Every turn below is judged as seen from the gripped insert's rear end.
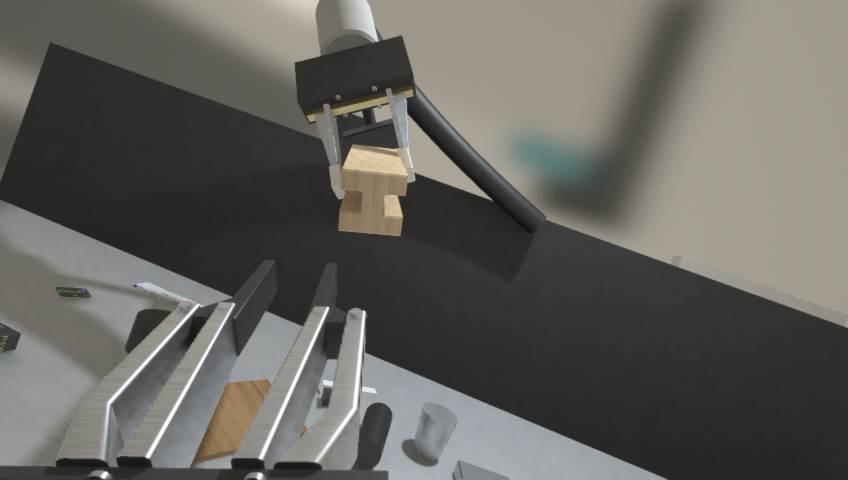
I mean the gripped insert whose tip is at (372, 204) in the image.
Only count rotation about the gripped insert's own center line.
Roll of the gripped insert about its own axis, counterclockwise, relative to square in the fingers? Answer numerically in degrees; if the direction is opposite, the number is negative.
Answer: 20.6
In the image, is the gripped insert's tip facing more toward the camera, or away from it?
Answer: Toward
